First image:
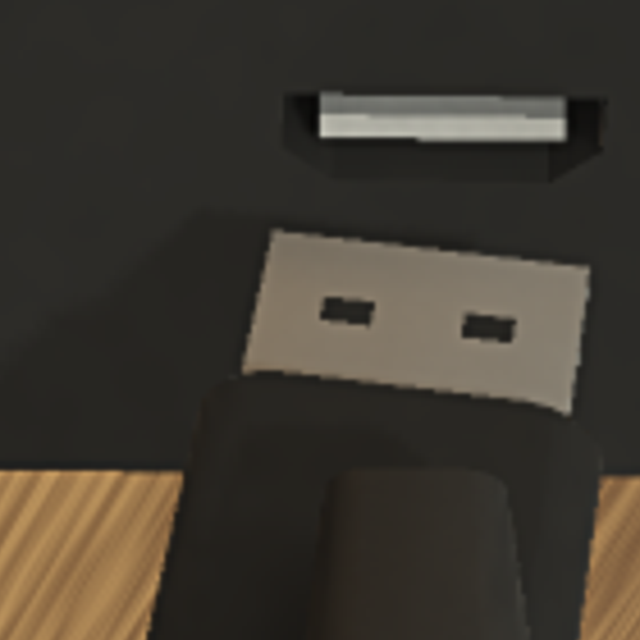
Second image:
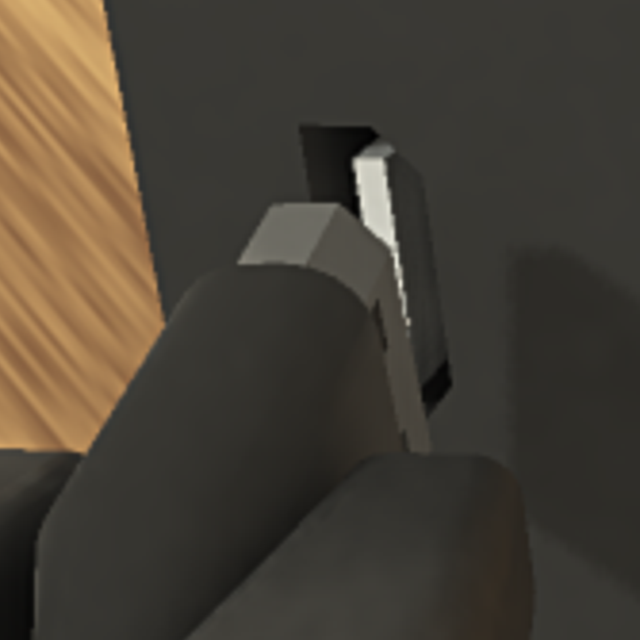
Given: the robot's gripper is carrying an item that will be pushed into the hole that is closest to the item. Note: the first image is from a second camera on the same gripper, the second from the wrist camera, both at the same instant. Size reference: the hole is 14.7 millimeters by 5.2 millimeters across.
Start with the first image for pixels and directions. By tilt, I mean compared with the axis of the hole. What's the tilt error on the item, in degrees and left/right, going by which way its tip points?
8.2° right
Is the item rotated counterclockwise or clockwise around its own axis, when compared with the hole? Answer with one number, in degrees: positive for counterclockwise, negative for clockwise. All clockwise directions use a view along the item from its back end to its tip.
0.0
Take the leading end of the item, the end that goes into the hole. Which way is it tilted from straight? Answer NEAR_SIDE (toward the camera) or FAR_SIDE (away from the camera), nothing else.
NEAR_SIDE
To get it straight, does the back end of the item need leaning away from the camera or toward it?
Toward the camera
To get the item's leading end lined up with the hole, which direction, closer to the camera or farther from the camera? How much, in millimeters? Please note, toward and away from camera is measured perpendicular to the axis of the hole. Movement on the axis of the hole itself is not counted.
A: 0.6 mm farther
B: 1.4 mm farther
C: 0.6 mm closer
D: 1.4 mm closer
D
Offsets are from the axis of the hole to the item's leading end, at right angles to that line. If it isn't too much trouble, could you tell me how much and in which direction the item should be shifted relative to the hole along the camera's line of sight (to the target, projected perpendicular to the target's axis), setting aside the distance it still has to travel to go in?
1.4 mm toward the camera
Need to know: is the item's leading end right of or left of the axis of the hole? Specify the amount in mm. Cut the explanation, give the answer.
left, 0.6 mm
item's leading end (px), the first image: (430, 278)
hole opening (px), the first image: (442, 139)
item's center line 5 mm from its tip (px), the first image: (414, 365)
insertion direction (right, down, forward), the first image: [0.00, -0.79, 0.61]
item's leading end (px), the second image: (360, 348)
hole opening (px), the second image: (380, 283)
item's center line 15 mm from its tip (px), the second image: (274, 528)
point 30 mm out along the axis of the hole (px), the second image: (113, 545)
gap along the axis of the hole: 7.5 mm
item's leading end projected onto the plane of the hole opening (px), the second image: (413, 294)
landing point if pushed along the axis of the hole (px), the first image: (429, 162)
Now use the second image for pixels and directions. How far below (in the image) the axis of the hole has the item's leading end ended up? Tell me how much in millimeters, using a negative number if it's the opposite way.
0.6
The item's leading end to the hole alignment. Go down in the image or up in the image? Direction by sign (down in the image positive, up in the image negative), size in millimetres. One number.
-0.6
